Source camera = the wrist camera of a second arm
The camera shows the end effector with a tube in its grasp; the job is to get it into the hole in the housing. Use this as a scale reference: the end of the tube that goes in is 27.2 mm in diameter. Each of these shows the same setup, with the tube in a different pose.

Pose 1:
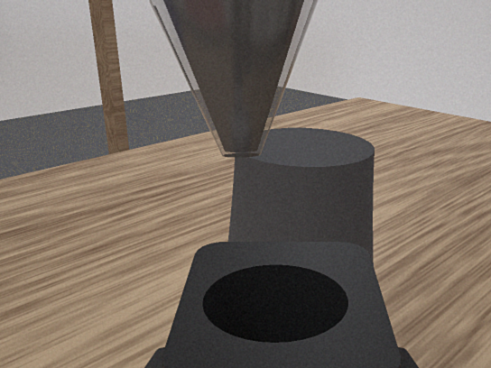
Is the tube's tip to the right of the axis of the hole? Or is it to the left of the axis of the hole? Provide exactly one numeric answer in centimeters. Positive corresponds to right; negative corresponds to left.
-0.6

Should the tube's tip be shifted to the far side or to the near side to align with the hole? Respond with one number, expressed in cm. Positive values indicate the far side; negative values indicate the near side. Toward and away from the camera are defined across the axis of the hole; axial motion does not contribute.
-0.4
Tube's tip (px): (241, 155)
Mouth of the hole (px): (275, 299)
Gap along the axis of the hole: 2.7 cm

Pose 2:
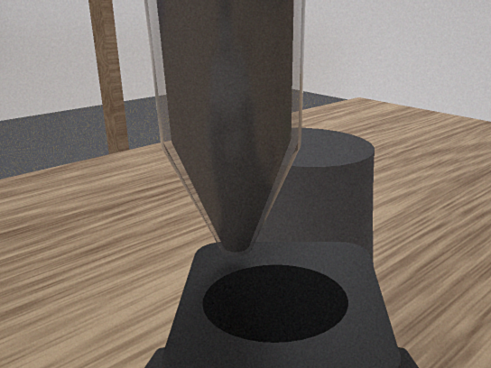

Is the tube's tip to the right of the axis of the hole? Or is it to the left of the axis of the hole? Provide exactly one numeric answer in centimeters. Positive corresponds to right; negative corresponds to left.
-0.8

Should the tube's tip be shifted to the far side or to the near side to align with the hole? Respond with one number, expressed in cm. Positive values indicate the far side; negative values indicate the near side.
-1.7
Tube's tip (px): (236, 248)
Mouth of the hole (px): (275, 299)
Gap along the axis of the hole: 0.3 cm

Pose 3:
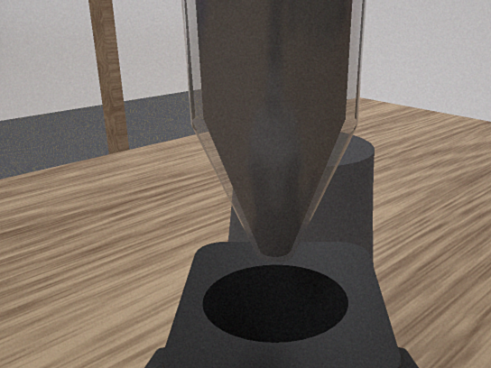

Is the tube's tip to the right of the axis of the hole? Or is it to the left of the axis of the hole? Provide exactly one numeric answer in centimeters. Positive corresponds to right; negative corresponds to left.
0.0

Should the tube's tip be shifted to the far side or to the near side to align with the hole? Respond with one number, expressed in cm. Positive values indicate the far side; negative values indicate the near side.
0.0
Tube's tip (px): (275, 253)
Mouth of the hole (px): (275, 299)
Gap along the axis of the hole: 1.0 cm

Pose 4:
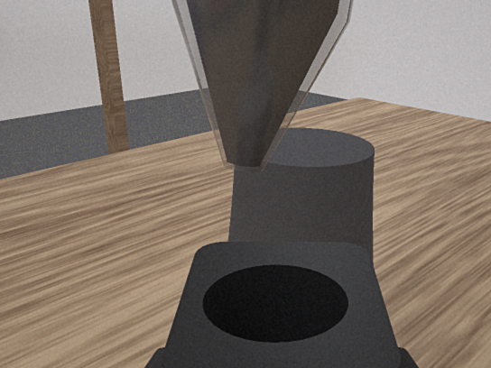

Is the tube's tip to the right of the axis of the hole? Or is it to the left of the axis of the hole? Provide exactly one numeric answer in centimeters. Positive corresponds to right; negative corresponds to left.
-0.5

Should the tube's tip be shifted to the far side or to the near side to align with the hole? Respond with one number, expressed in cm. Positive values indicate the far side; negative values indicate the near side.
0.0
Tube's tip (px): (243, 166)
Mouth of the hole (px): (275, 299)
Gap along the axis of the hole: 2.7 cm

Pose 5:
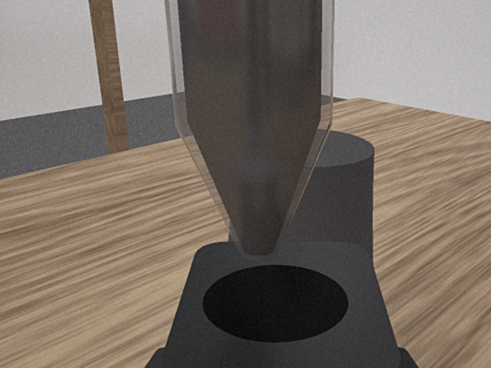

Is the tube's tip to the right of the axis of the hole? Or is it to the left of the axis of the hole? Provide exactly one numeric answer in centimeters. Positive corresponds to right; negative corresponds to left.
-0.3

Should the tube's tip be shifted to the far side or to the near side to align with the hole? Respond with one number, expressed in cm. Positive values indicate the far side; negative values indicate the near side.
-0.3
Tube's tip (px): (259, 254)
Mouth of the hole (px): (275, 299)
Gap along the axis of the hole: 0.8 cm

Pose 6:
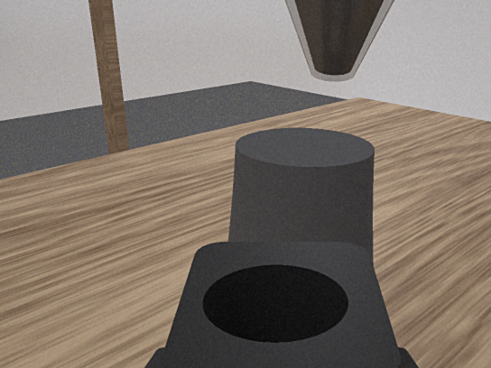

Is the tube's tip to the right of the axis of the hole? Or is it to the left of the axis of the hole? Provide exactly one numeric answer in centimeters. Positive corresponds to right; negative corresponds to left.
0.9
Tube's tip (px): (332, 73)
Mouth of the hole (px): (275, 299)
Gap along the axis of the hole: 4.2 cm
